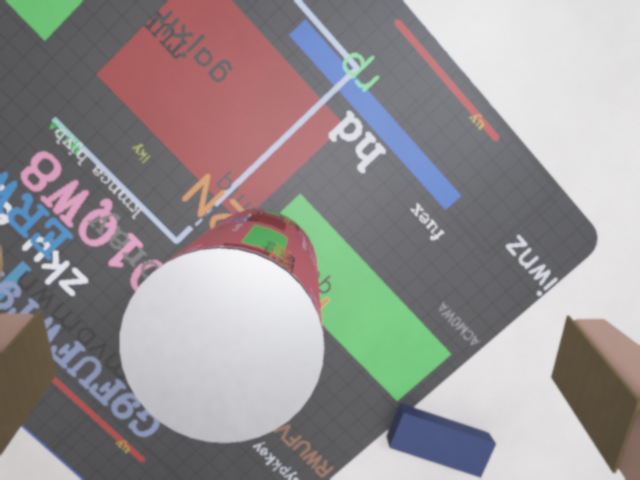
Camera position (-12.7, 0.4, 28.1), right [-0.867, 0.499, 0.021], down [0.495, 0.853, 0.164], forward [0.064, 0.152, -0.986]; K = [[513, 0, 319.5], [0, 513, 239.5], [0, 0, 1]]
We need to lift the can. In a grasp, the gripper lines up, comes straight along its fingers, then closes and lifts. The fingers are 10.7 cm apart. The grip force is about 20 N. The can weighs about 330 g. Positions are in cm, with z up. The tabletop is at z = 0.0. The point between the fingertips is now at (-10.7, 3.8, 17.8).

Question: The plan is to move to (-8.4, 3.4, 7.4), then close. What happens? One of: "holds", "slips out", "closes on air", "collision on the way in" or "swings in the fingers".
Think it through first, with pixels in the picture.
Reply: Open fingertips: (124, 269) and (384, 272)
Their height above the table: 7.4 cm
Way in: clear.
The fingers overlap it by 5.2 cm from their tips.
Width at the pads: 6.5 cm
Once gripped, the pads press on it head-on.
Weight: about 330 g
Center of mass: (245, 297)
The pads can hold that.
Answer: holds

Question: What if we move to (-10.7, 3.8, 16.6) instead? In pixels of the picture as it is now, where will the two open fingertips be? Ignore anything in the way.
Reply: (75, 324) and (533, 328)

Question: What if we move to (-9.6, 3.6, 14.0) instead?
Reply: (82, 307) and (457, 310)

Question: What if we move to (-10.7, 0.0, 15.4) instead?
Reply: (8, 179) and (446, 185)
